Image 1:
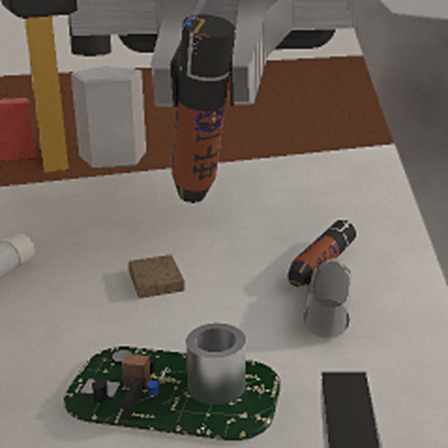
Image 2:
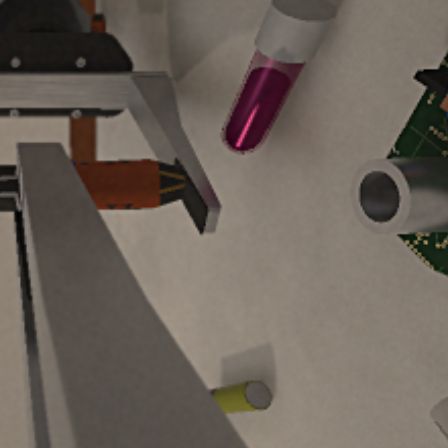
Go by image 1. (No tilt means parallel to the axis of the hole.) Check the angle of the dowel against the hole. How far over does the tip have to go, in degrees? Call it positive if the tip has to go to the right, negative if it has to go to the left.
+6°
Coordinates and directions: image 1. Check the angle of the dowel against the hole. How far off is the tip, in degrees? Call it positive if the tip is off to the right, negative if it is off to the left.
-6°
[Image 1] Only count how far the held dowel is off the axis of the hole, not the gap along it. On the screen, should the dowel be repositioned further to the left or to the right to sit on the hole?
It should be repositioned further to the right.
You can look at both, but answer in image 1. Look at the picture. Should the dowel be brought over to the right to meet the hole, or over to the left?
right
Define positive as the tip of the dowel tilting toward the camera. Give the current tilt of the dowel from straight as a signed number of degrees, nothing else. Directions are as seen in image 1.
-16
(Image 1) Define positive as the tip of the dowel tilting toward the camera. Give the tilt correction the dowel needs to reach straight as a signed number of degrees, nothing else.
16
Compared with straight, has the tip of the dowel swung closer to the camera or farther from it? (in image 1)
farther
